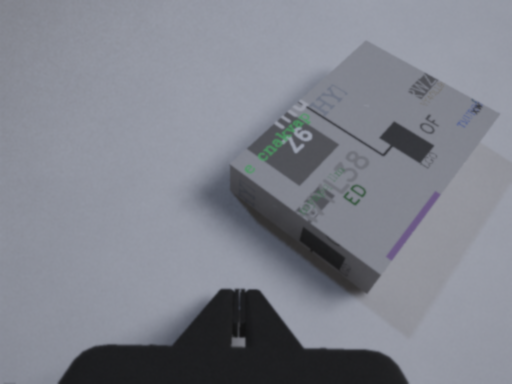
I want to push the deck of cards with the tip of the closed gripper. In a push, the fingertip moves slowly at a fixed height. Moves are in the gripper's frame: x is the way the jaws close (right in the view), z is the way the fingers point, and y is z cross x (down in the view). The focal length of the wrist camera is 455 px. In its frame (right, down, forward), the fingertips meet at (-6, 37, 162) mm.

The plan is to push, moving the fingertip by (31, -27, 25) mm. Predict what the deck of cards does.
It slides along with almost no turn.
